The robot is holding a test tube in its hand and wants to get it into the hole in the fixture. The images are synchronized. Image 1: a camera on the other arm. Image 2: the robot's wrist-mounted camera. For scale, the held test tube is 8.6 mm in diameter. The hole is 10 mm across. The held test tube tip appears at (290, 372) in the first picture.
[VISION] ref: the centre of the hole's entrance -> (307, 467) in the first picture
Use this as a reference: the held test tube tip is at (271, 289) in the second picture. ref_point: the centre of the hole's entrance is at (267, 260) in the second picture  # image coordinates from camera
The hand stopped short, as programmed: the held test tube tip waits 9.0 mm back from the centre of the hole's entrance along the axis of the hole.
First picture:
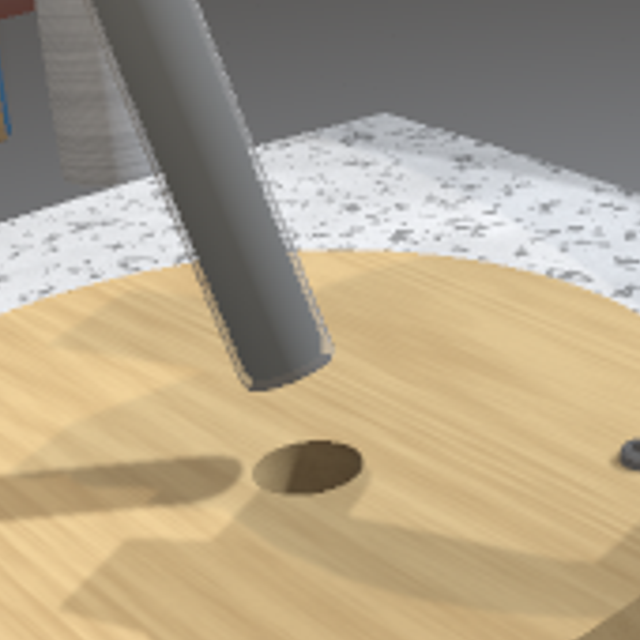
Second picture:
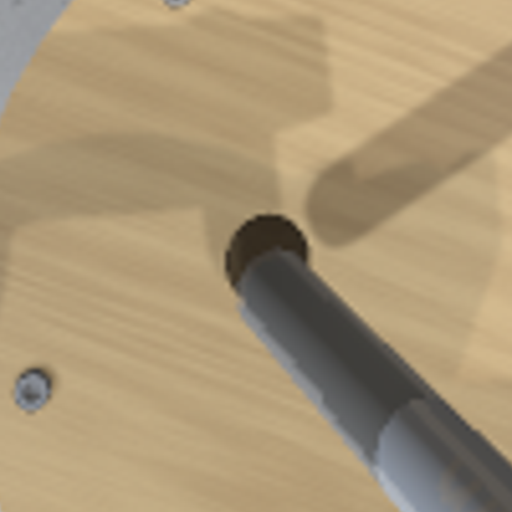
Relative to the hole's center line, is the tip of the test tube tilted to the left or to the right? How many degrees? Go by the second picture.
18° left
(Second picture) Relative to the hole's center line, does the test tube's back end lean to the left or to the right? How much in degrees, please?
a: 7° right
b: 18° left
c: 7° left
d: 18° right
d
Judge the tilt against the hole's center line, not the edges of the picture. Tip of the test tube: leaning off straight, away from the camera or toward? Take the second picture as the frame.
Away
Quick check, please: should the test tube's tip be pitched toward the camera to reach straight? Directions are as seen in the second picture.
Yes
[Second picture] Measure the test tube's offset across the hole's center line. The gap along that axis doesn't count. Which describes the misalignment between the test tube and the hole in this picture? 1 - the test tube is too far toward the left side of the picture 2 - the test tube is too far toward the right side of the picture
2
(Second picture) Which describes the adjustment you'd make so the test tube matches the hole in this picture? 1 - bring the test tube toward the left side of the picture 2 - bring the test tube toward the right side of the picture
1
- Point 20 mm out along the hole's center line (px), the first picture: (282, 257)
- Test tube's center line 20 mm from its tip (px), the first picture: (203, 159)
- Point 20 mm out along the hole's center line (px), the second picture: (258, 318)
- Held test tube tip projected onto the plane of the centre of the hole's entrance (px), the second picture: (275, 263)
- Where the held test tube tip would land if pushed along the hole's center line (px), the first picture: (301, 463)
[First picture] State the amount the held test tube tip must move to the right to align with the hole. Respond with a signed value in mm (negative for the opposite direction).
0.5
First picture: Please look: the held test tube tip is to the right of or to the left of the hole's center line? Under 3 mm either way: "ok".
ok
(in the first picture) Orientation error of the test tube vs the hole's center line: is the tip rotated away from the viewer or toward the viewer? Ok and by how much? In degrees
11° toward
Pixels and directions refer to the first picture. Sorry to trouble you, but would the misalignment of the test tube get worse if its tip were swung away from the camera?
No
